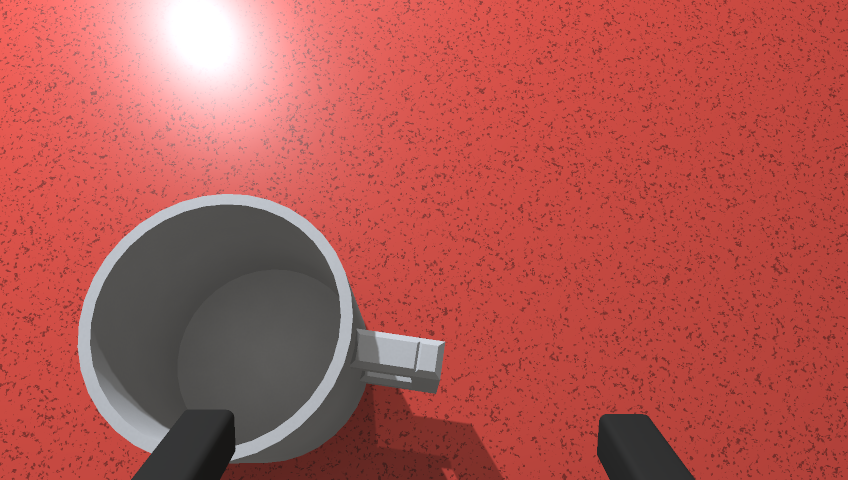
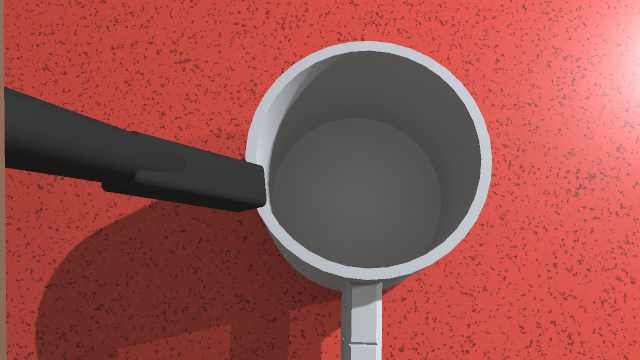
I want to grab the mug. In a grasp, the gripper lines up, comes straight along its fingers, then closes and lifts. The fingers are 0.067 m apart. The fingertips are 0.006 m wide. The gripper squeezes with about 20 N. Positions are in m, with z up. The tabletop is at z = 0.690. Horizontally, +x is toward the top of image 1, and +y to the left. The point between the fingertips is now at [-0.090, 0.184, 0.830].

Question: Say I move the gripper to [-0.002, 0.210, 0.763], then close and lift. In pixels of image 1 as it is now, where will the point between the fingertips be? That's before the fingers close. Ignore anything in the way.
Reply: [336, 159]

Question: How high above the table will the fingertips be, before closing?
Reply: 0.073 m

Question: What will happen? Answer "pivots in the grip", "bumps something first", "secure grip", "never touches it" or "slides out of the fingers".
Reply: never touches it
